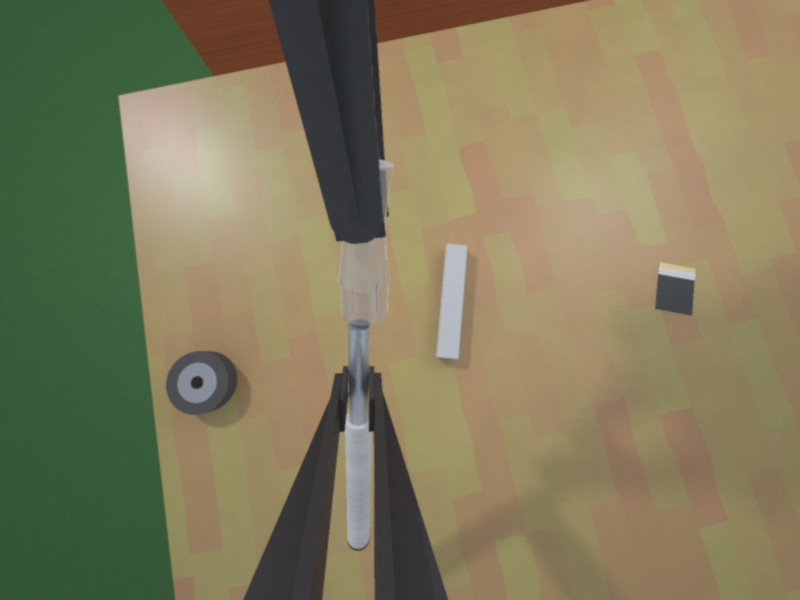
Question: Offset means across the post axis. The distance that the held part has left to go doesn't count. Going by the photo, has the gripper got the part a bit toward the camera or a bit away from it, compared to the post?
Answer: A bit away from the camera, 4.8 mm.
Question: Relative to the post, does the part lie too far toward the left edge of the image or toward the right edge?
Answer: It lies too far toward the right edge.
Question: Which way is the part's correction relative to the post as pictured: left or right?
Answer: Left
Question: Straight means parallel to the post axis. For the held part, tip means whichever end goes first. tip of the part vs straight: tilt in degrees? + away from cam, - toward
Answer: +5°
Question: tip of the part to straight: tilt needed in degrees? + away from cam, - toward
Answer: -5°
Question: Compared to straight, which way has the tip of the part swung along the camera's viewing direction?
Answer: Away from the camera
